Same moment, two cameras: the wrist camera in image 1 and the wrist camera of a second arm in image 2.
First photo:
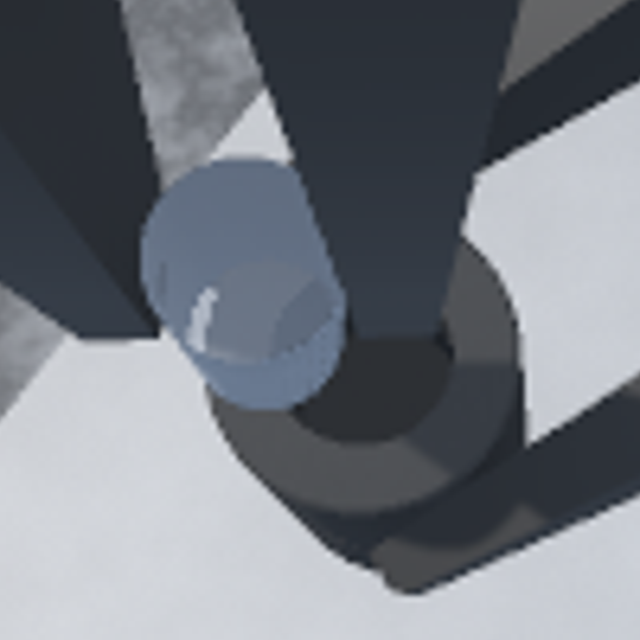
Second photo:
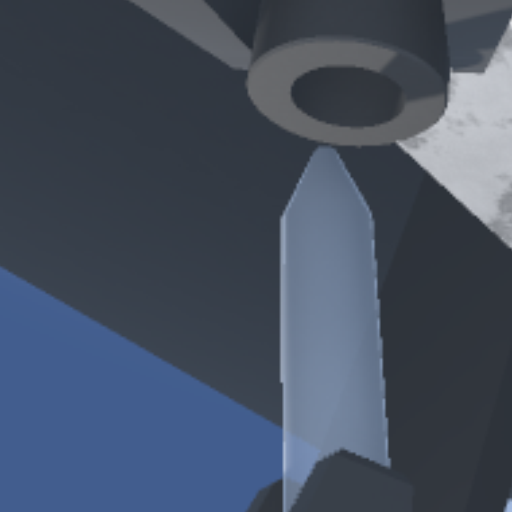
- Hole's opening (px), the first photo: (361, 354)
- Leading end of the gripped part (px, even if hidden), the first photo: (269, 346)
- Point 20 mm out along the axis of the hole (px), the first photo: (336, 299)
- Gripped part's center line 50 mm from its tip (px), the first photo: (246, 263)
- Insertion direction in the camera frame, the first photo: [-0.01, 0.20, 0.98]
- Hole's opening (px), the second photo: (348, 98)
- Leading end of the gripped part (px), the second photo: (324, 151)
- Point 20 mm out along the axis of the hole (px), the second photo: (331, 253)
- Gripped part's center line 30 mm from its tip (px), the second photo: (333, 396)
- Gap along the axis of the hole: 4.3 mm
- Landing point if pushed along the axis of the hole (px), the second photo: (328, 121)
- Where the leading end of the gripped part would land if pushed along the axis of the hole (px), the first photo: (276, 357)
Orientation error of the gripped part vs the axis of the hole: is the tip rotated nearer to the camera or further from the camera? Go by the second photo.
Further
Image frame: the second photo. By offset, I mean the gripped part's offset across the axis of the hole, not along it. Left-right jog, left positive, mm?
-2.1 mm
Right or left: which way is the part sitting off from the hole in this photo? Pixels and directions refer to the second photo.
left
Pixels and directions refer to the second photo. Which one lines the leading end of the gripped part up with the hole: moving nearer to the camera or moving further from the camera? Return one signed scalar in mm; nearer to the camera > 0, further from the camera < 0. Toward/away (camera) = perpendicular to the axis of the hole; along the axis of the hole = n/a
6.0
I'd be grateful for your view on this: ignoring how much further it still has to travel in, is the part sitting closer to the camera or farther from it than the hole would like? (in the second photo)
farther
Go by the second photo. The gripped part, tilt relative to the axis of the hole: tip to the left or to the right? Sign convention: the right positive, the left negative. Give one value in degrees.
-8
